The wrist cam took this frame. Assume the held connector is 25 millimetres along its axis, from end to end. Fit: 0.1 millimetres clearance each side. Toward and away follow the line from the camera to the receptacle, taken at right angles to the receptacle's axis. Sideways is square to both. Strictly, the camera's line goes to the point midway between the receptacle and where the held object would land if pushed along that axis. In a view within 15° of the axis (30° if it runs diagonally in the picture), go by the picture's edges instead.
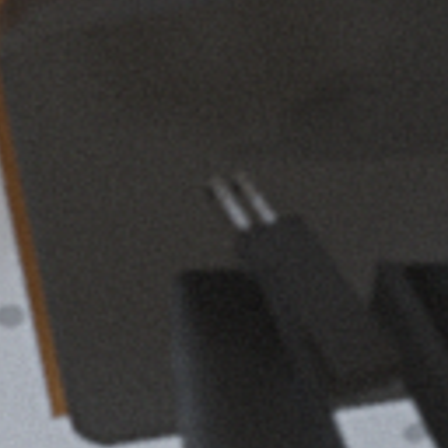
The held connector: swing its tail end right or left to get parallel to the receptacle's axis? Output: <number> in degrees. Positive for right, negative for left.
-10
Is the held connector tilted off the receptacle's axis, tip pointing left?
Yes
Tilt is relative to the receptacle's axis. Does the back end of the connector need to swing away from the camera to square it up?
No
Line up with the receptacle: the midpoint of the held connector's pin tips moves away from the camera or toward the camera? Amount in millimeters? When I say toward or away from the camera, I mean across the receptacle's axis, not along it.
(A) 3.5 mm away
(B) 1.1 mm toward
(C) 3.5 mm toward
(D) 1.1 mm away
A
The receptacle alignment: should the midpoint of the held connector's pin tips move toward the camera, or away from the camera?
Away
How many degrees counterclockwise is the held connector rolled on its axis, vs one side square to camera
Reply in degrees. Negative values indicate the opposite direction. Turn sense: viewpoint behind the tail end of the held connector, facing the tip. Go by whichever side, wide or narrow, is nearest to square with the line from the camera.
-32
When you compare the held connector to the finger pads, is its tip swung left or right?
Left
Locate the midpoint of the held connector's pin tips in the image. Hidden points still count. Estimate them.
(227, 177)
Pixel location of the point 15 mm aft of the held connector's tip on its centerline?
(307, 294)
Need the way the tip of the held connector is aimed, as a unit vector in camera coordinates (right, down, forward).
[-0.31, -0.63, 0.72]
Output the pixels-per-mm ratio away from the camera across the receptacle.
8.5
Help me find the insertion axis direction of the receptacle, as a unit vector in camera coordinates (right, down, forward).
[-0.03, -0.48, 0.88]
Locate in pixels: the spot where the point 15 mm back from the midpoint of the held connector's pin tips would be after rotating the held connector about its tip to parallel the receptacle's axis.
(264, 272)
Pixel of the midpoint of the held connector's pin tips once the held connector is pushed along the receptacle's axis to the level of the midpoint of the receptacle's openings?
(220, 160)
